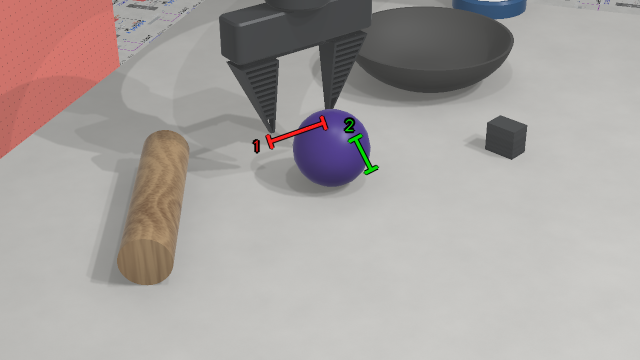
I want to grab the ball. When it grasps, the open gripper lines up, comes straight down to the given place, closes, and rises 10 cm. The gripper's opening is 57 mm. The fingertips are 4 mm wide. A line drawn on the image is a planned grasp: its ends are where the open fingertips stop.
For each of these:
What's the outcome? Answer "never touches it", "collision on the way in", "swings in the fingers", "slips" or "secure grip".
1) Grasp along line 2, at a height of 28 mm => collision on the way in
